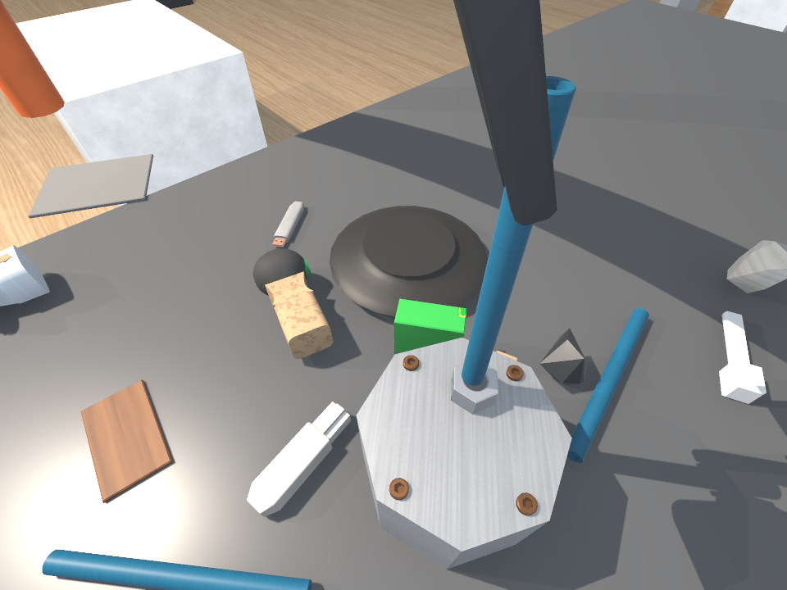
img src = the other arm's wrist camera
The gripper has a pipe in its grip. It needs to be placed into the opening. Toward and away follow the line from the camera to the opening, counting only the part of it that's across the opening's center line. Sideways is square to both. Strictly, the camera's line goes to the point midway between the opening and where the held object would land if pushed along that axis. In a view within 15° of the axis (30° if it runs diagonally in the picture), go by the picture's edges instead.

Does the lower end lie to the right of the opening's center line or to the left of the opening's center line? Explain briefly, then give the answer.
Lower end at [472, 375], opening at [476, 379]
Gap along the axis ≈ 0.3 mm
Pushed straight in, it lands at [472, 375]
Its miss has a component of 4.2 px to the left
Scale that way ≈ 2.72 px/mm
Offset = 4.2 / 2.72 = 1.5 mm
=> left
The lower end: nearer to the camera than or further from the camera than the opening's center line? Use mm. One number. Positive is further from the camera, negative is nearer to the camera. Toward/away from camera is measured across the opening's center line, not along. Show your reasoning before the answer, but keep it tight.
Lower end at [472, 375], opening at [476, 379]
Gap along the axis ≈ 0.3 mm
Pushed straight in, it lands at [472, 375]
Its miss has a component of 2.4 px further from the camera
Scale that way ≈ 2.3 px/mm
Offset = 2.4 / 2.3 = 1.0 mm
=> 1.0
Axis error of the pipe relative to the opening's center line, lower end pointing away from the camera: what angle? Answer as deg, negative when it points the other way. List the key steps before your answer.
Lower end at [472, 375]
50 mm back along its center line: [497, 285]
If it were straight, that would be at [499, 290]
The difference has a component of 4.9 px further from the camera
At about 2.57 px/mm, that's 4.9 / 2.57 = 1.9 mm
Its tail end leans asin(1.9 / 50) = 2° that way, so its lower end points nearer to the camera
=> -2
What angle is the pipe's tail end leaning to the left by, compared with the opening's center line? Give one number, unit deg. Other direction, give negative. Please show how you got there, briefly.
Lower end at [472, 375]
50 mm back along its center line: [497, 285]
If it were straight, that would be at [499, 290]
The difference has a component of 3.1 px to the left
At about 3.59 px/mm, that's 3.1 / 3.59 = 0.9 mm
Its tail end leans asin(0.9 / 50) = 1° that way, so its lower end points to the right
=> 1
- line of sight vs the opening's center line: 30°
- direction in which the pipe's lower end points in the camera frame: [0.00, 0.67, 0.74]
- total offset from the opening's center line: 1.9 mm
